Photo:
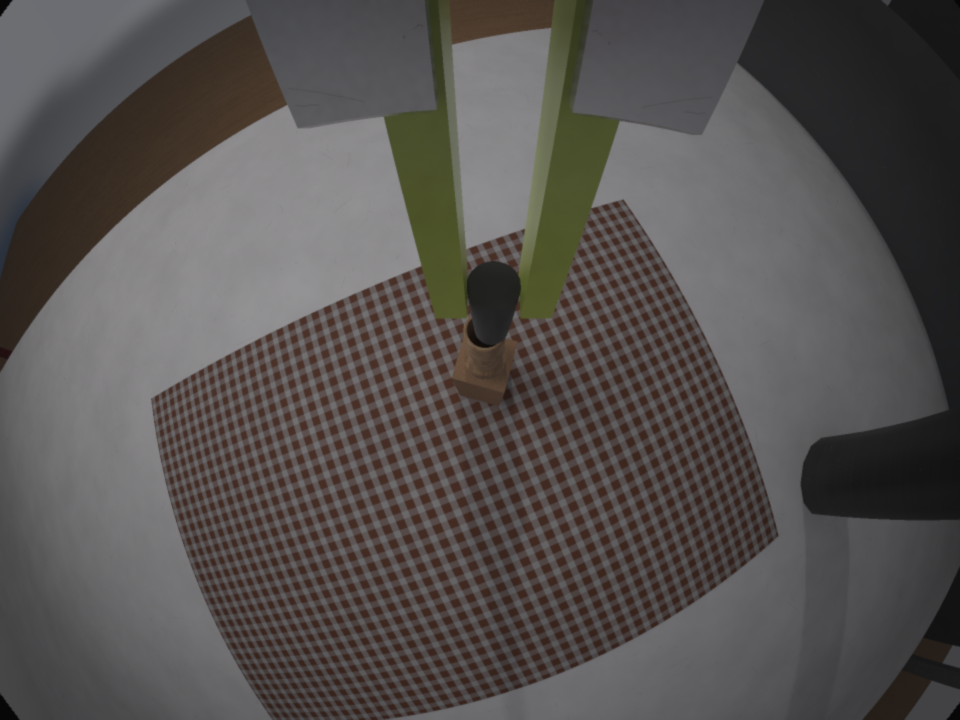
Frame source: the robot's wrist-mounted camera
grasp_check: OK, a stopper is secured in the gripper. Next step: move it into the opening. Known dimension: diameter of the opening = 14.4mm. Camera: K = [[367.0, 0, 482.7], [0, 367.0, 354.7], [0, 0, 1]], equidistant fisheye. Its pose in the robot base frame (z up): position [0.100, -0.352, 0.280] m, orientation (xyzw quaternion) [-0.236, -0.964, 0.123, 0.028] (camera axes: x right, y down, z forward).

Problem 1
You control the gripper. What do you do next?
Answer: Move the stopper 2 mm to the left and 2 mm away from the viewer. Then push it straight in.

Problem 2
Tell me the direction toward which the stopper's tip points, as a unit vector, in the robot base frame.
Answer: [0.00, 0.00, -1.00]

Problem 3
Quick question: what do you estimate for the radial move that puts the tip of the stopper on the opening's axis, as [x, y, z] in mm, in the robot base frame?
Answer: [1.2, -2.7, 0.0]

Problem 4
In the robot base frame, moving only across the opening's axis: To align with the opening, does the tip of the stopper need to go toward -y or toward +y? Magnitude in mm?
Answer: 3 mm -y
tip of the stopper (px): (491,328)
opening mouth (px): (485,330)
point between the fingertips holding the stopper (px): (493,298)
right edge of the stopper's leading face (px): (508,329)
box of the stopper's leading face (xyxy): [474, 312, 508, 344]
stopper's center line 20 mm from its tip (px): (492,308)
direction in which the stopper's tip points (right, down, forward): [0.00, 0.25, 0.97]
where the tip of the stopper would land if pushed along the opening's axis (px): (491,334)
